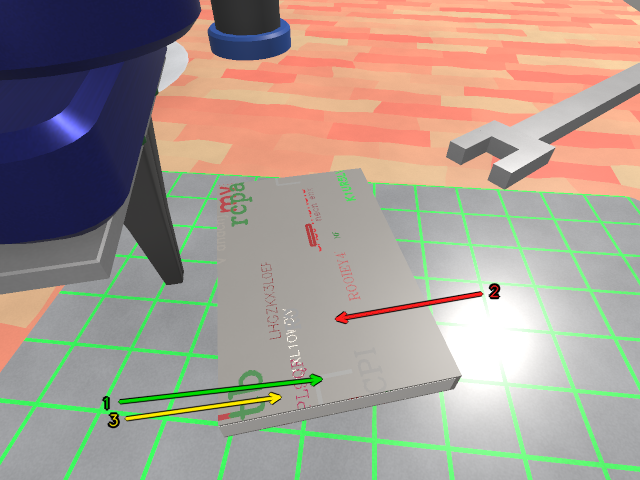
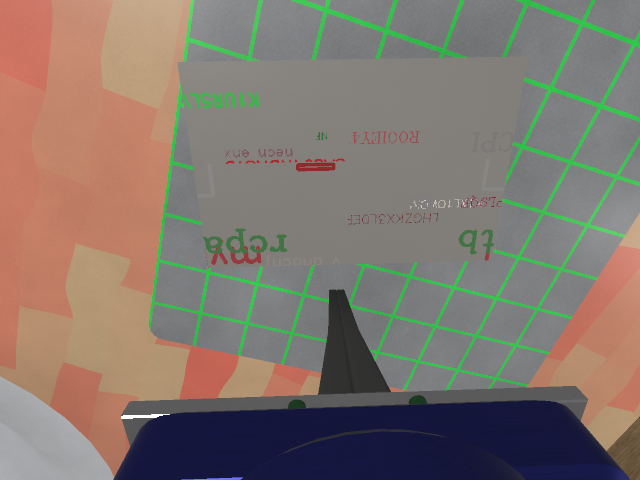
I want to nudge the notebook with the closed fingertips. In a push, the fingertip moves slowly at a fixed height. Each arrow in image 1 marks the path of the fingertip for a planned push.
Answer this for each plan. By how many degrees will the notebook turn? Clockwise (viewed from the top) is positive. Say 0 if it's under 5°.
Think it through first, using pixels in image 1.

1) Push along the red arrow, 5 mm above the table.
Center of mass: [311, 266]
Path: [480, 293] to [337, 319]
Looking along the push, its line passes 31 mm left of the center of mass.
Pushing on the left turns it clockwise.
Answer: 22
